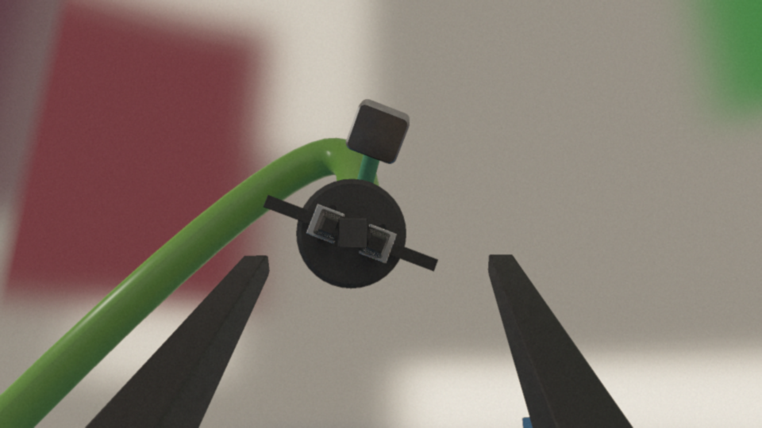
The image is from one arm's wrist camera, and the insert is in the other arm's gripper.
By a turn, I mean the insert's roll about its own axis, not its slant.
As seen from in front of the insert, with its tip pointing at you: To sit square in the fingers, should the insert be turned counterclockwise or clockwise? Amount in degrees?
Clockwise, 20°
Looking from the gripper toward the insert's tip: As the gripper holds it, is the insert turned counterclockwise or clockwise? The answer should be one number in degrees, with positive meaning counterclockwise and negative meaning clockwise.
-20
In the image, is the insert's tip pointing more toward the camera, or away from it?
Toward
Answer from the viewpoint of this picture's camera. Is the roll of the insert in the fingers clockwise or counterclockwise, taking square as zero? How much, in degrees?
Counterclockwise, 20°
